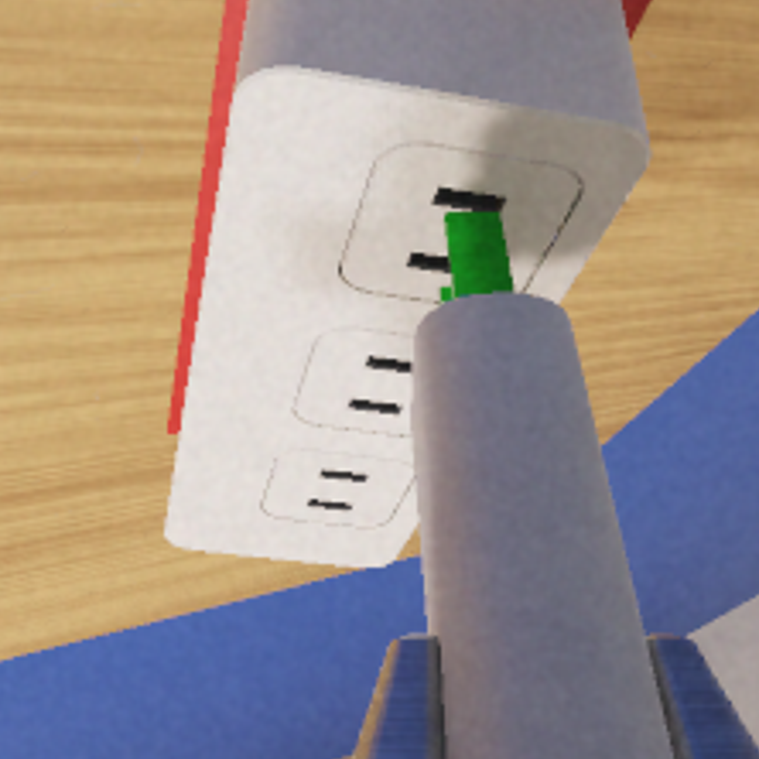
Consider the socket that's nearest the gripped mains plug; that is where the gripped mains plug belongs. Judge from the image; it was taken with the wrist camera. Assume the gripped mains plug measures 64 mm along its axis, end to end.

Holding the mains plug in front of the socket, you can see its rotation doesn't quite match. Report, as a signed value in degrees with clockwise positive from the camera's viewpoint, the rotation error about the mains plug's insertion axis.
-12 degrees
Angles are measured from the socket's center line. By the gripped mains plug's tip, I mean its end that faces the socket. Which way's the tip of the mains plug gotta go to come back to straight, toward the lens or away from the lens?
Toward
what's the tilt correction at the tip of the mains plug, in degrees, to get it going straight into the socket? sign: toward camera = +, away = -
+6°
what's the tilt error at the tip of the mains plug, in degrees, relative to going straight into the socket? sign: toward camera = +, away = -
-6°
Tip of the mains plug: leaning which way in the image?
Left
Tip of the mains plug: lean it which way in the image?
Right
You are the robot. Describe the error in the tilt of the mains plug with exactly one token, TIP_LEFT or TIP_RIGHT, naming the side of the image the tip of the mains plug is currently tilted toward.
TIP_LEFT
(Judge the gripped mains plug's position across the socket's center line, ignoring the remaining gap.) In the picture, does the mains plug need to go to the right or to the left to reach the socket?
It needs to go to the left.
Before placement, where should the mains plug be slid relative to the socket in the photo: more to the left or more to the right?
It should be slid more to the left.
